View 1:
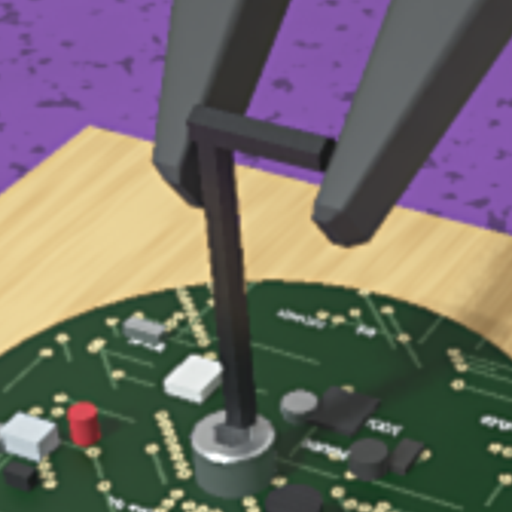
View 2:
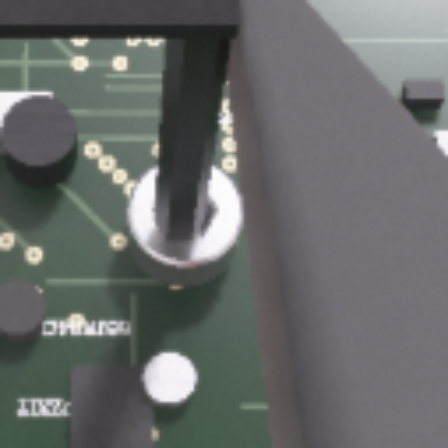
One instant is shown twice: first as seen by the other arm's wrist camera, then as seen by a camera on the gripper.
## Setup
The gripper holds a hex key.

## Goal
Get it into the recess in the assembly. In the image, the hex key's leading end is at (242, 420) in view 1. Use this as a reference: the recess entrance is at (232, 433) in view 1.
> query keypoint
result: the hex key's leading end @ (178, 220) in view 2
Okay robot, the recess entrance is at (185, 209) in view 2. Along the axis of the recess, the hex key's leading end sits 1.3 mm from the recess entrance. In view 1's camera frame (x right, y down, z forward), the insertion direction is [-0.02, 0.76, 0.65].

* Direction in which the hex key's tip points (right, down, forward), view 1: [-0.02, 0.76, 0.65]
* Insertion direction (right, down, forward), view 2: [0.00, 0.44, 0.90]
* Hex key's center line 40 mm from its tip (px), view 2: (198, 39)
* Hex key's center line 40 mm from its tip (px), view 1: (217, 167)
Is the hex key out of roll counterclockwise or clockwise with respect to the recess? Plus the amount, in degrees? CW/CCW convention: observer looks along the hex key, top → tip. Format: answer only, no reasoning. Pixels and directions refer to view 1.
0 degrees
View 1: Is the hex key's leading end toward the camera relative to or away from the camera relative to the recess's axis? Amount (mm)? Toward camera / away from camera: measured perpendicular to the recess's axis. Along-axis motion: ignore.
Away, 1 mm
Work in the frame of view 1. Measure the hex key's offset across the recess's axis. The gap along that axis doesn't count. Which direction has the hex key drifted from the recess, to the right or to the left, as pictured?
It has drifted to the right.
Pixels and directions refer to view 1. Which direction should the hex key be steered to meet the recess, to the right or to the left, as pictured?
It should be steered to the left.
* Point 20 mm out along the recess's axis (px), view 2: (195, 130)
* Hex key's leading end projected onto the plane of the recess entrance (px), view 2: (178, 225)
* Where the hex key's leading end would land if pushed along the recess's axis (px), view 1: (242, 428)
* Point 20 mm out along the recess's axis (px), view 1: (220, 313)
